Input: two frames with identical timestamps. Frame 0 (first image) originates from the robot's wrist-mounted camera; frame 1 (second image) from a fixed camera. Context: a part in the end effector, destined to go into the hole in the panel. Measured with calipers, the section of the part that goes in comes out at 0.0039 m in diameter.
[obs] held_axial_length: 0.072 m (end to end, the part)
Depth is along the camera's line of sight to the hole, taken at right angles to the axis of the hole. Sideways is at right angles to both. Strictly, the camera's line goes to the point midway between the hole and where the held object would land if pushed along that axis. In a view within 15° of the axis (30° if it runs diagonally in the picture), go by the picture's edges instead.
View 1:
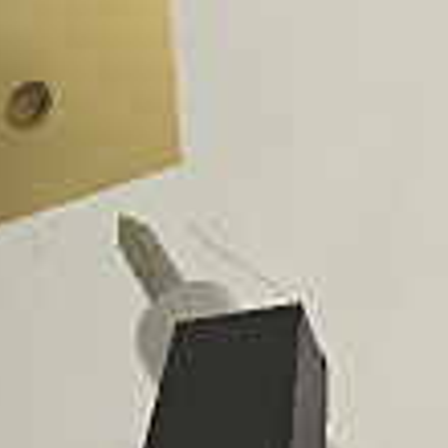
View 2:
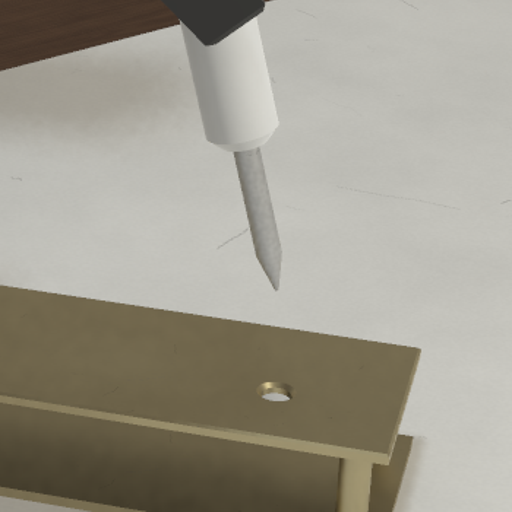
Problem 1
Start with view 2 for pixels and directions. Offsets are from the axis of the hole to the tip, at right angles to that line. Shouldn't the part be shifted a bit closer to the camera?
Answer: No
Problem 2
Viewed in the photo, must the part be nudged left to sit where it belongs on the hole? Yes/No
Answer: No
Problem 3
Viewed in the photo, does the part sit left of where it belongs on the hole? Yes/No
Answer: Yes
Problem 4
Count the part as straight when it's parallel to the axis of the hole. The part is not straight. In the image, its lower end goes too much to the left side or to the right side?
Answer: right
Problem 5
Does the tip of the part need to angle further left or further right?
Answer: Further left
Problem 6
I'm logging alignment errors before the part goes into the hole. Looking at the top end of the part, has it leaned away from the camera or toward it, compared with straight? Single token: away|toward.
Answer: away
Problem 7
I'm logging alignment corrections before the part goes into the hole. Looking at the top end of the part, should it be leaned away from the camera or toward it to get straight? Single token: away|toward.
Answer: toward
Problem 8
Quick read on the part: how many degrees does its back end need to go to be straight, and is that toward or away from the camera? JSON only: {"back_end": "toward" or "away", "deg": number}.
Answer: {"back_end": "toward", "deg": 3.0}
